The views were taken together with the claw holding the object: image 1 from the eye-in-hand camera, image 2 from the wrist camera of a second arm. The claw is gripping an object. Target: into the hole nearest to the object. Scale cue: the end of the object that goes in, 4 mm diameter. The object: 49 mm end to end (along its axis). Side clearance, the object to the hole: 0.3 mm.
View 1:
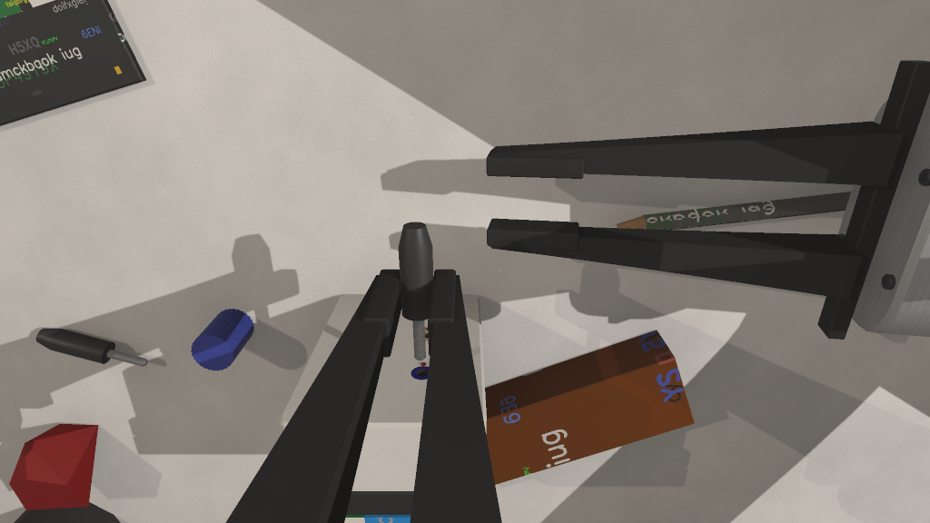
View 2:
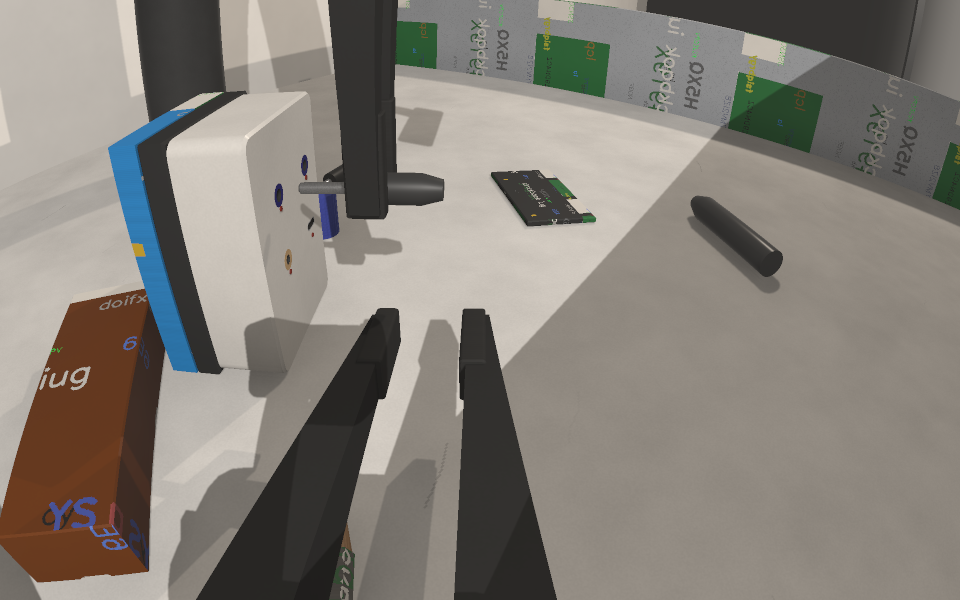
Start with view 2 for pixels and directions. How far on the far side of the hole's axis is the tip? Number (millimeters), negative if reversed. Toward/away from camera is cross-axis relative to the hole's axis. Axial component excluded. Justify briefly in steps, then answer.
View 2: tip at [299, 188], hole at [278, 195]
View 1: tip at [420, 358], hole at [422, 372]
Let g be the gap along the axis, d the offset away from view 2's camera, and s the offset downward in view 2
s ≈ -2.5 mm
In view 2 it looks 7.1 mm out along the axis: 0.93 g + 0.36 d = 7.1
In view 1 it looks -0.6 mm across the axis (right is positive): -0.88 d + 0.48 s = -0.6
Solving: g = 7.9 mm, d = -0.7 mm
Answer: -0.7
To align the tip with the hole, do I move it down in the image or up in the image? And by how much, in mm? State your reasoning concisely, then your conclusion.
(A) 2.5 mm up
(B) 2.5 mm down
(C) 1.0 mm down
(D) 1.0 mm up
Tip at [299, 188], hole at [278, 195]
Gap along the axis ≈ 7.8 mm
Pushed straight in, it lands at [278, 188]
Its miss has a component of 7.2 px up in the image
Scale that way ≈ 2.92 px/mm
Offset = 7.2 / 2.92 = 2.5 mm
Answer: B
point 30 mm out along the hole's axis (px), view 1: [419, 298]
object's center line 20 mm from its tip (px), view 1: [418, 307]
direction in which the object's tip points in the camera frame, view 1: [0.00, 0.92, 0.40]
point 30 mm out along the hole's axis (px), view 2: [363, 196]
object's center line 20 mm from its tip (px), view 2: [356, 188]
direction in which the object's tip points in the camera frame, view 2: [-1.00, -0.04, 0.00]
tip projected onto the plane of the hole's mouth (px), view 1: [420, 377]
